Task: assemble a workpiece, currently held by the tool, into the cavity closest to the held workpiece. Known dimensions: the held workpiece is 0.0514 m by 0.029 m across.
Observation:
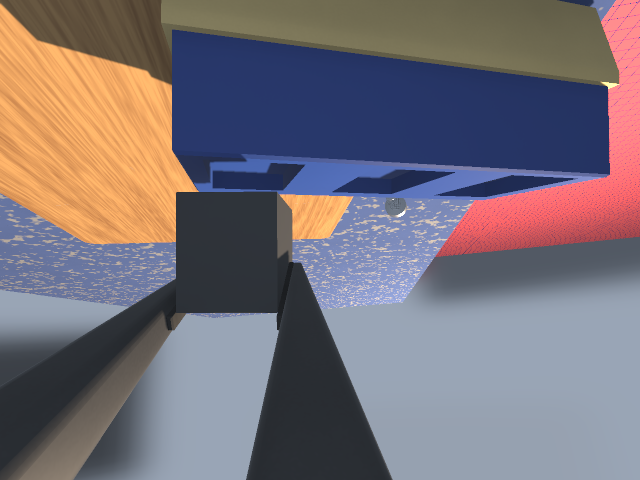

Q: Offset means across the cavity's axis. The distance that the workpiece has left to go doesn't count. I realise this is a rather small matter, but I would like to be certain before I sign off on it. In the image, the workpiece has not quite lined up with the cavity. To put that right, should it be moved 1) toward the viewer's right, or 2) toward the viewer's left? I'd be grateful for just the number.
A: 1

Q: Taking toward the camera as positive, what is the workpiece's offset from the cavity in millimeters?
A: 10 mm
